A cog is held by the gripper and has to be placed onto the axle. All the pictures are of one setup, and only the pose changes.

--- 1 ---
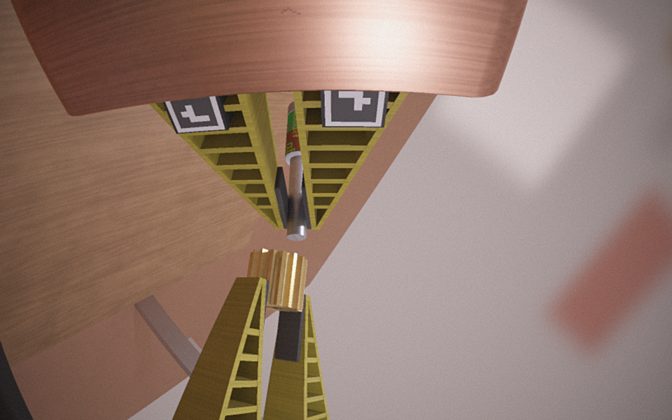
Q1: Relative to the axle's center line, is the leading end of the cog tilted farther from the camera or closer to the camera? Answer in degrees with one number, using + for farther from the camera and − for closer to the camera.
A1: -2

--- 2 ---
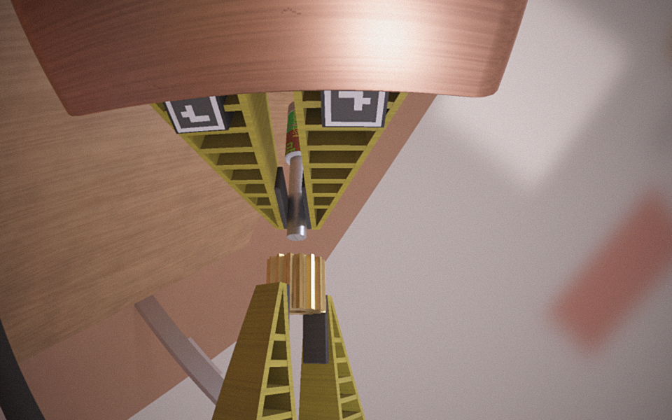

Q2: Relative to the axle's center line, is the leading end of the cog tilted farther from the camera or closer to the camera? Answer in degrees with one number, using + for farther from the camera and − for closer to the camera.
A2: 0

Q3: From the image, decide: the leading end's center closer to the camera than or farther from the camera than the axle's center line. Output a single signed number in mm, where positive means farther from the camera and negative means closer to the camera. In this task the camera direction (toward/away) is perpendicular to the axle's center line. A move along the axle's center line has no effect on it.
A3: 0

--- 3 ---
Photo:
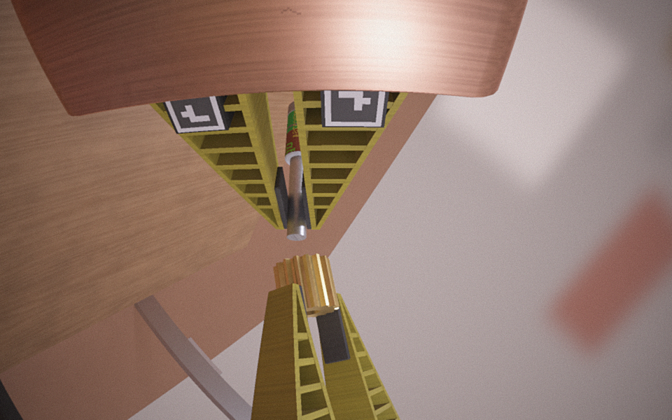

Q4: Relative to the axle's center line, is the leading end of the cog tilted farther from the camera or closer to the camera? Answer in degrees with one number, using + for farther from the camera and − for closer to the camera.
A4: 4

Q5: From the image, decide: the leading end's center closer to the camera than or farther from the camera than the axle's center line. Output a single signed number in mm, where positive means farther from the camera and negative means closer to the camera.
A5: 3

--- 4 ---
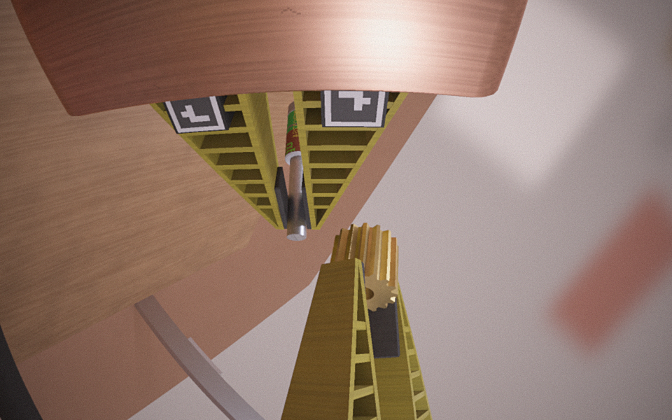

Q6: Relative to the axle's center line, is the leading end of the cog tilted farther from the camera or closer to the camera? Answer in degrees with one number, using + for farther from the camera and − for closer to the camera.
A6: 22

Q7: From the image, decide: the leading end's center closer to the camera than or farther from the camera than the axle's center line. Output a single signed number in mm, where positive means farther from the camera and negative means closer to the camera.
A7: -16

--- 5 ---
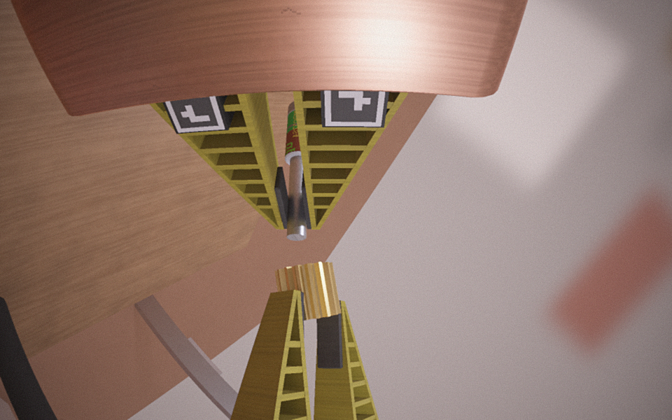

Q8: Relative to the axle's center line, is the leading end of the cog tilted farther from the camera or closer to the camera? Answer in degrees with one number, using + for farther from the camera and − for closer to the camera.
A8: -9

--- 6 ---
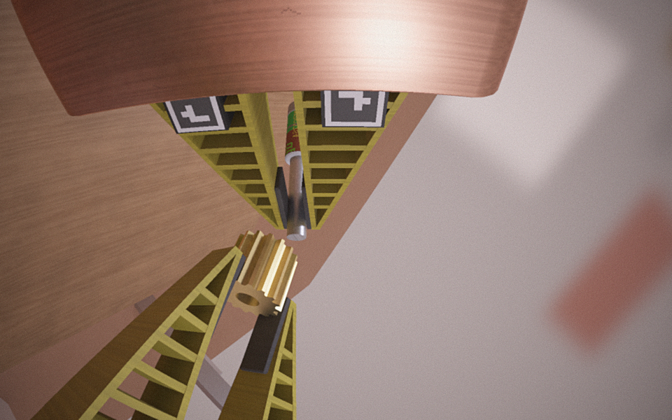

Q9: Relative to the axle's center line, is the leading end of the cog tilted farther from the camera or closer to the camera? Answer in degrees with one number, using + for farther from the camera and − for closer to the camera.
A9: 17

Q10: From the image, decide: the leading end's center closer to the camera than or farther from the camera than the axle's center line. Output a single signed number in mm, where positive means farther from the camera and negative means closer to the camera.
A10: -13

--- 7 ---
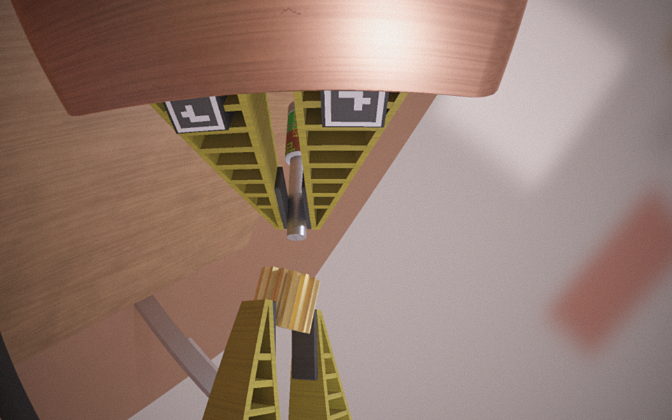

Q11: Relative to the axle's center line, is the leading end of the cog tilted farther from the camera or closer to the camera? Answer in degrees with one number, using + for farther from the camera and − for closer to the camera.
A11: -3

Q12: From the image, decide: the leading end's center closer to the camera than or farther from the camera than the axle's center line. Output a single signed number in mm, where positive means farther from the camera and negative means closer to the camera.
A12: -3

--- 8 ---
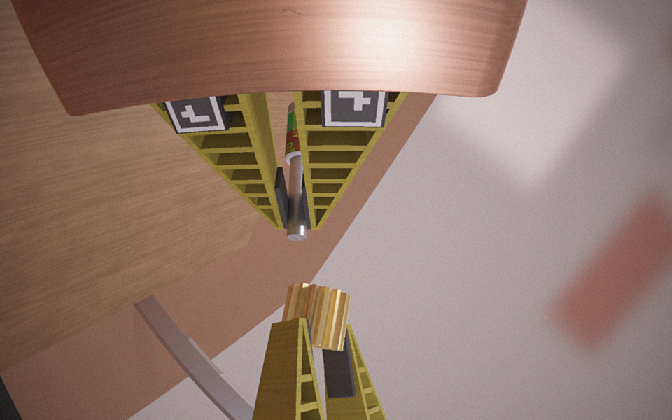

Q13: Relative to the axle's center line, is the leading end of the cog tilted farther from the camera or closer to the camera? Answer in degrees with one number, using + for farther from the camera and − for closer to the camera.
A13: 1

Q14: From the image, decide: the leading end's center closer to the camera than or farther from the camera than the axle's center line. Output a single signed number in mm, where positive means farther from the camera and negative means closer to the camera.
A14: -6
